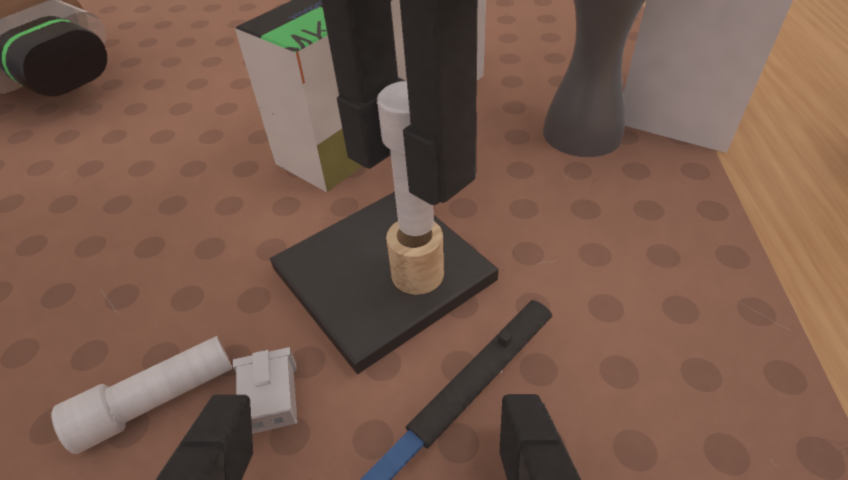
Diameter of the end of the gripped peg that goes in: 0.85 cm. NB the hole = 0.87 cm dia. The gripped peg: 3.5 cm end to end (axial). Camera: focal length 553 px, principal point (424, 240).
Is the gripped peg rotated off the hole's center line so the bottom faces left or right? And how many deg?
0°
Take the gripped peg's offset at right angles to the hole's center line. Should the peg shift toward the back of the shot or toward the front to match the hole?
Toward the front
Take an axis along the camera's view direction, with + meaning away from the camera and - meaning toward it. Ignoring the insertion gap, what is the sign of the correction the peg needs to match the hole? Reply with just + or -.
-
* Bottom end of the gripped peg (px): (416, 223)
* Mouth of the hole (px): (414, 234)
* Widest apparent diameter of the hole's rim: 36 px
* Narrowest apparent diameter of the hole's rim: 26 px
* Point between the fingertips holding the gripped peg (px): (410, 165)
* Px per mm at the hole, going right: 4.2
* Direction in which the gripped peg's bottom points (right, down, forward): [0.05, 0.69, 0.72]
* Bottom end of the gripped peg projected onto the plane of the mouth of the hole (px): (416, 228)
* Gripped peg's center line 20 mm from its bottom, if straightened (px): (411, 156)
